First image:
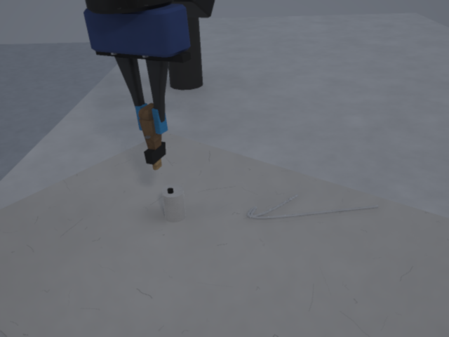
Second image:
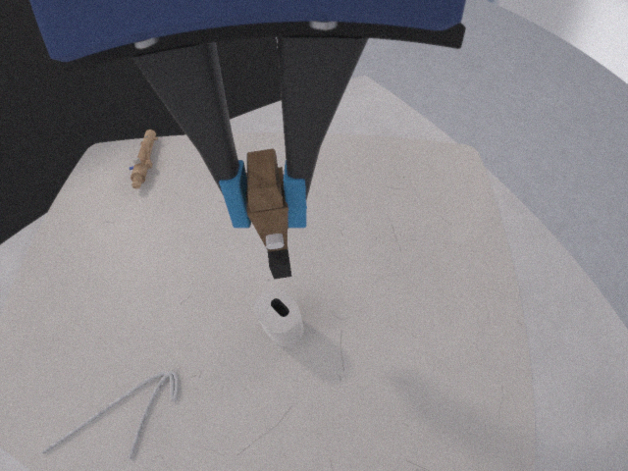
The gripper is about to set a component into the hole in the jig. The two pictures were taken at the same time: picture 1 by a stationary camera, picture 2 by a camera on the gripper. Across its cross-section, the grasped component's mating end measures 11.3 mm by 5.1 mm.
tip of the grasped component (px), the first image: (157, 167)
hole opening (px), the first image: (170, 190)
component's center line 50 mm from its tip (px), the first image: (150, 116)
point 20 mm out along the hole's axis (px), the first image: (168, 172)
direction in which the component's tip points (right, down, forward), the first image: [0.04, 0.88, 0.47]
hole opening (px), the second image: (279, 307)
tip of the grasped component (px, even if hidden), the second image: (282, 265)
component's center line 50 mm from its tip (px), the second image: (265, 189)
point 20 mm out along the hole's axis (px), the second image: (274, 292)
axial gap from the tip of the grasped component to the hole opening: 28.8 mm
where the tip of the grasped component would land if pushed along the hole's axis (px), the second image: (288, 291)
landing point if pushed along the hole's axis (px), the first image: (160, 194)

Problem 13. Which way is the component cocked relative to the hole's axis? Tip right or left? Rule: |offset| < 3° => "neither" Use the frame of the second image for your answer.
neither

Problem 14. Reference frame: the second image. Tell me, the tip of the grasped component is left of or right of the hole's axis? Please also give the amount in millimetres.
right, 7.1 mm

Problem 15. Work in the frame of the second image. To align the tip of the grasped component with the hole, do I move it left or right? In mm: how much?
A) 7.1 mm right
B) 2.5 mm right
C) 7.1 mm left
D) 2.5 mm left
C

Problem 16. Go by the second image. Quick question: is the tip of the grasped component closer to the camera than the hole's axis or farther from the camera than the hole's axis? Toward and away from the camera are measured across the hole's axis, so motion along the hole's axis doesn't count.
farther

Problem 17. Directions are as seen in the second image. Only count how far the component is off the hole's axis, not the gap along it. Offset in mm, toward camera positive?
-7.6 mm

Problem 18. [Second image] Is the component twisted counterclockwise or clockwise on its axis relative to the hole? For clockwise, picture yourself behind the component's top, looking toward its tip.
clockwise
